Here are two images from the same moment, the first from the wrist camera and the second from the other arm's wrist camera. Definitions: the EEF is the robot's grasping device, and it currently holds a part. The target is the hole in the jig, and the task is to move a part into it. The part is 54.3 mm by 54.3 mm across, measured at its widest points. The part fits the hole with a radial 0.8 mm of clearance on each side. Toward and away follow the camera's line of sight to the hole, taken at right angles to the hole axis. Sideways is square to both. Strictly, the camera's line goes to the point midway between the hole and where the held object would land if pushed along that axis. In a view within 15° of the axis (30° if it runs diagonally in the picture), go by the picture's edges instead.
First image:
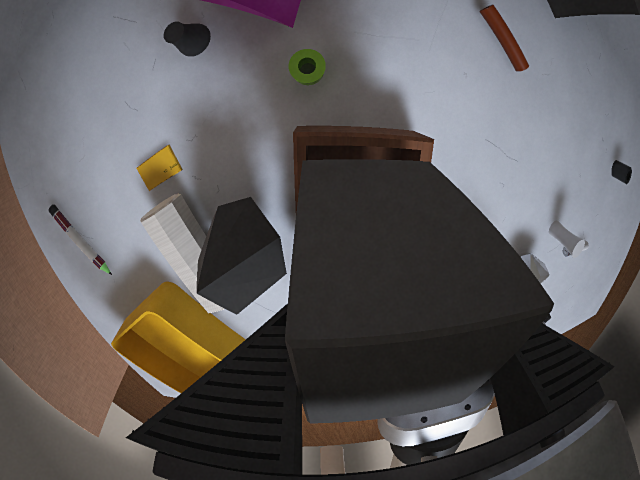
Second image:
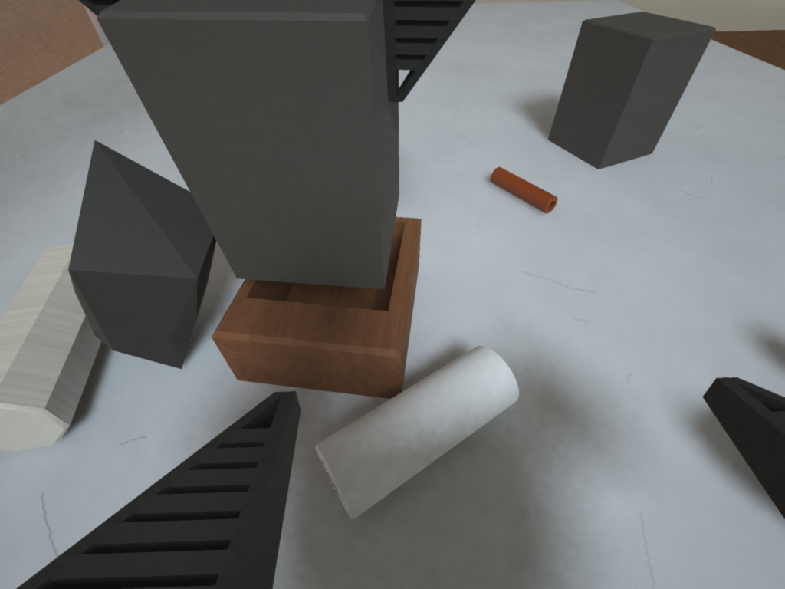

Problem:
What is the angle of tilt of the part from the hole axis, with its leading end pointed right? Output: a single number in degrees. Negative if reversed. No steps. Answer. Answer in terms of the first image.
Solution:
2
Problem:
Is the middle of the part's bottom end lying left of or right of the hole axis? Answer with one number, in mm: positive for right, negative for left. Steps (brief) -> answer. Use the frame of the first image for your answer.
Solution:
Leading end at (364, 214), hole at (362, 200)
Gap along the axis ≈ 13.2 mm
Pushed straight in, it lands at (360, 203)
Its miss has a component of 2.9 px left
Scale that way ≈ 1.96 px/mm
Offset = 2.9 / 1.96 = 1.5 mm
Answer: -1.5
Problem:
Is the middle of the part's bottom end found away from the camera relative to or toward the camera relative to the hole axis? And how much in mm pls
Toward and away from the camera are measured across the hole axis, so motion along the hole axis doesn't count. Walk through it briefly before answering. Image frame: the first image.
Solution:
The first image: leading end at (364, 214), hole at (362, 200)
The second image: leading end at (326, 233), hole at (333, 256)
Let g be the gap along the axis, d the offset away from the first image's camera, and s the offset to the right in the first image
s ≈ -1.5 mm
In the first image it looks 6.4 mm out along the axis: 0.42 g + 0.91 d + 0.01 s = 6.4
In the second image it looks 9.4 mm out along the axis: 0.76 g - 0.64 d + 0.05 s = 9.4
Solving: g = 13.3 mm, d = 0.9 mm
Answer: 0.9 mm away
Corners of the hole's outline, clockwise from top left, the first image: (305, 145), (421, 150), (405, 246), (307, 247)
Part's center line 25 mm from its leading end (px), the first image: (375, 248)
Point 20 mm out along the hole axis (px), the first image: (369, 218)
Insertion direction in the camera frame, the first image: [-0.02, -0.52, 0.85]
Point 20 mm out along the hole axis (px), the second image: (327, 217)
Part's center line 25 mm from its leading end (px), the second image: (314, 181)
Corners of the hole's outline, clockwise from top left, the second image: (292, 214), (405, 222), (388, 311), (246, 297)
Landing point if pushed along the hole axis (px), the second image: (330, 258)
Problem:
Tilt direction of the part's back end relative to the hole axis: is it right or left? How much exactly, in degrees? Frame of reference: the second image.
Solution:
2 deg left
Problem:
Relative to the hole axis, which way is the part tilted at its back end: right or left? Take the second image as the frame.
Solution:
Left
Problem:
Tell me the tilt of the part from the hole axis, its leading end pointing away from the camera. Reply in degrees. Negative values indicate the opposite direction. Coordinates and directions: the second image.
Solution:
5
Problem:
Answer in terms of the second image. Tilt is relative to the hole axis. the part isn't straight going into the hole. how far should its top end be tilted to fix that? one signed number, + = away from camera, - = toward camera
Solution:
+5°
